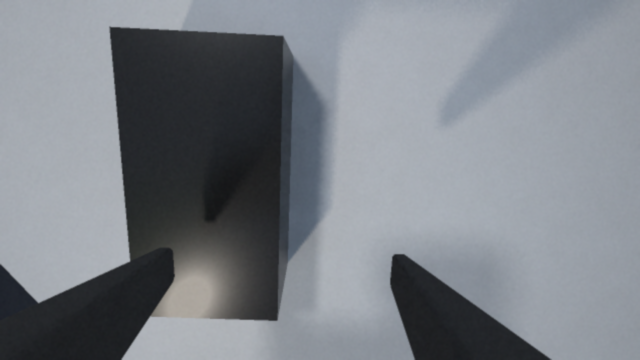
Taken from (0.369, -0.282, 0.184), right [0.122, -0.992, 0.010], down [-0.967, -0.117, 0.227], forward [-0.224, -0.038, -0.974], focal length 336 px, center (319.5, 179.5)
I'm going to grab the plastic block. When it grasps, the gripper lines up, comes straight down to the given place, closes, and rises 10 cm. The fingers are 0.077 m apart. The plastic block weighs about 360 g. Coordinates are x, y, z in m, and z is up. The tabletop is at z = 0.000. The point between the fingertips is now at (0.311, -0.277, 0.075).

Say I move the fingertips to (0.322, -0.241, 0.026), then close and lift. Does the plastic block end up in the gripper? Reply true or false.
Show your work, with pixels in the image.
Open fingertips: (141, 187) and (300, 192)
Their height above the table: 0.026 m
Way in: clear.
The fingers overlap it by 0.028 m from their tips.
Width at the pads: 0.061 m
Once gripped, the pads press on it head-on.
Weight: about 360 g
Center of mass: (221, 174), 0.008 m horizontally from the middle of where it's gripped
The pads can hold that.
Answer: true

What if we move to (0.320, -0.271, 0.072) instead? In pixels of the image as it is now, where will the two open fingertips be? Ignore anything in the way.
(160, 234) and (376, 241)
